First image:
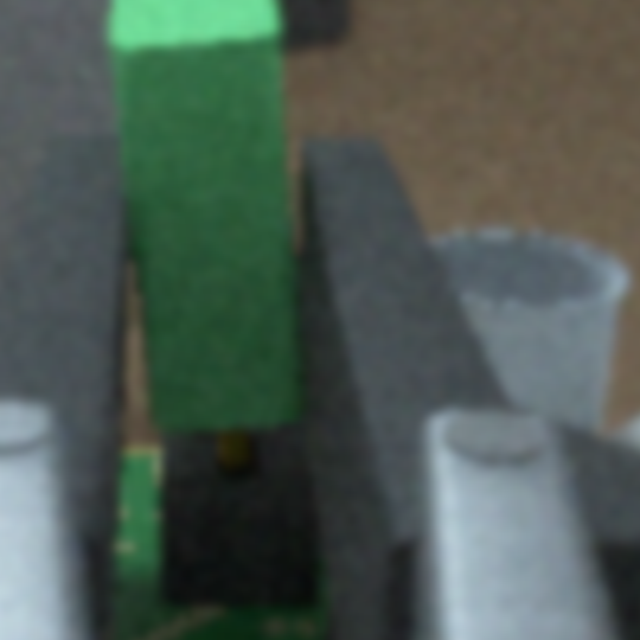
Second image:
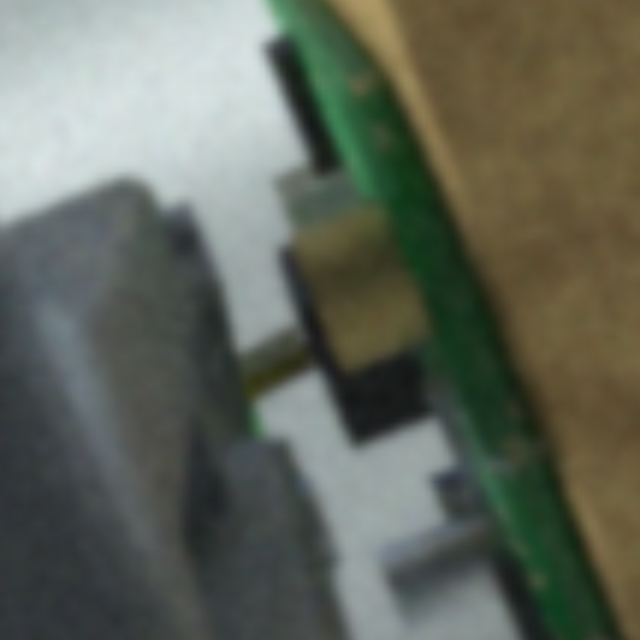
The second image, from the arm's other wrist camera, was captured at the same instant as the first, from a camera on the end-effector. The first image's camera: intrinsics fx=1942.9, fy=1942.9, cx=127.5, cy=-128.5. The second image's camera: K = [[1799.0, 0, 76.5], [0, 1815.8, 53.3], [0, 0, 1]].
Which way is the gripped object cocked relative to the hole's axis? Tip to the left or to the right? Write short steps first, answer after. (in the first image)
Tip at (231, 439)
30 mm back along its center line: (197, 51)
If it were straight, that would be at (239, 45)
The difference has a component of 42.2 px to the left
At about 14.04 px/mm, that's 42.2 / 14.04 = 3.0 mm
Its back end leans asin(3.0 / 30) = 6° that way, so its tip points to the right
Answer: Right
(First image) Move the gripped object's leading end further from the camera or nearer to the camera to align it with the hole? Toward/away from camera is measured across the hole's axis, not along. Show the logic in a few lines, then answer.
The first image: tip at (231, 439), hole at (238, 454)
The second image: tip at (305, 345), hole at (310, 346)
Let g be the gap along the axis, d the offset away from the first image's camera, and s the offset to the right in the first image
s ≈ -0.5 mm
In the first image it looks 1.1 mm out along the axis: 0.9 g + 0.44 d = 1.1
In the second image it looks 0.3 mm out along the axis: 1.0 g - 0.03 d + 0.01 s = 0.3
Solving: g = 0.4 mm, d = 1.8 mm
Answer: Nearer
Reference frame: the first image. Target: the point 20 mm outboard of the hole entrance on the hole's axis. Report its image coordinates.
(243, 192)
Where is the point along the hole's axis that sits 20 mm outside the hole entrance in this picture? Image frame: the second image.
(72, 442)
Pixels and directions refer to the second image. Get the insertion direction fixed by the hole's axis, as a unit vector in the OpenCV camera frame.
[0.92, -0.39, -0.08]
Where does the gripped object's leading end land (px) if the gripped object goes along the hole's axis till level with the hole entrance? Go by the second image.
(309, 343)
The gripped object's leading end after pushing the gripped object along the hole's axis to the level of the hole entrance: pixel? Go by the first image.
(231, 443)
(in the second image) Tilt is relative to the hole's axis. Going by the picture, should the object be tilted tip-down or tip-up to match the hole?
tip-down
